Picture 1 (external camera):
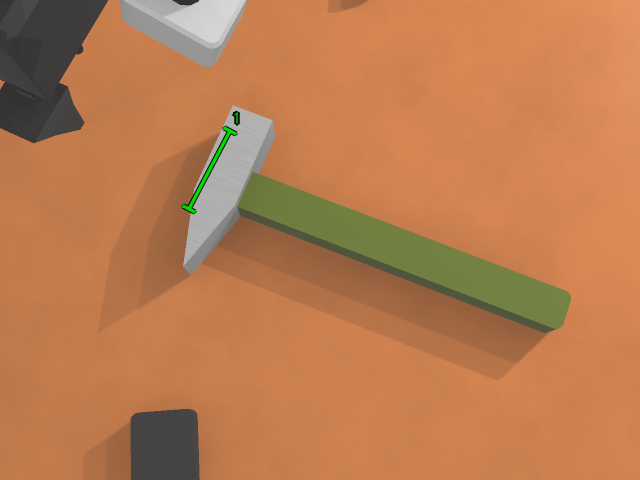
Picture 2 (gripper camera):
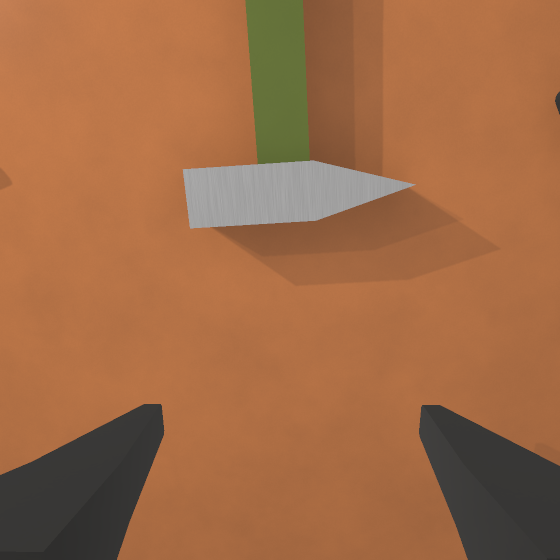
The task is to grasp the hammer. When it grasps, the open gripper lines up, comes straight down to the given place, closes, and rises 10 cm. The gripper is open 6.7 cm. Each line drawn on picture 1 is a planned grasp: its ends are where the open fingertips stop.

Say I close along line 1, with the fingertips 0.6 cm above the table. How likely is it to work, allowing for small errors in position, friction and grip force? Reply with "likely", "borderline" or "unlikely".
unlikely
